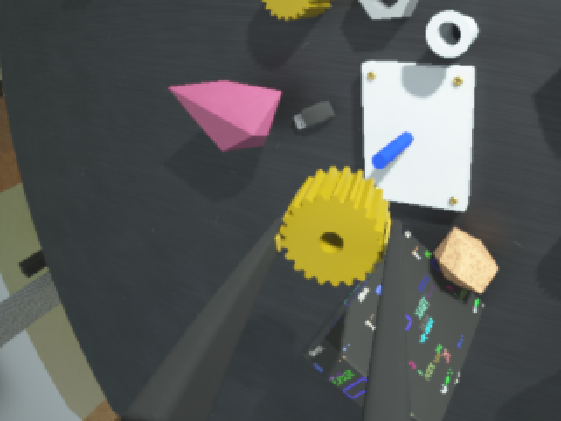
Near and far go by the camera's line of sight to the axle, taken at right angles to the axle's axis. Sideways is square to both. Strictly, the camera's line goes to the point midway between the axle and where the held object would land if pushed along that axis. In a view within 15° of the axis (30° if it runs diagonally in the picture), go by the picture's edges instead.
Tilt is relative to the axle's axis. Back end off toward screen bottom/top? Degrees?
Toward screen bottom, 13°

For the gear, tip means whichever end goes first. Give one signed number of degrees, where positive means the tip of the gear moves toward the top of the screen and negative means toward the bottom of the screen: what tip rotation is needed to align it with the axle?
-13

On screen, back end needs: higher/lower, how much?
Higher, 13°

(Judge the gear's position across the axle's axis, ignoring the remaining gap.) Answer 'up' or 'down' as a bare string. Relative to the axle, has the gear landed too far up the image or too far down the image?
down

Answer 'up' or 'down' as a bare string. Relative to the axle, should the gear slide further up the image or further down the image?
up

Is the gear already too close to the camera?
Yes

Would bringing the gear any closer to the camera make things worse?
Yes

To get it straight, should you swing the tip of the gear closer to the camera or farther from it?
closer

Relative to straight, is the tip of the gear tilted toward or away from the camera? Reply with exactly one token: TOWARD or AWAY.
AWAY

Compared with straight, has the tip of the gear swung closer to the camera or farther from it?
farther
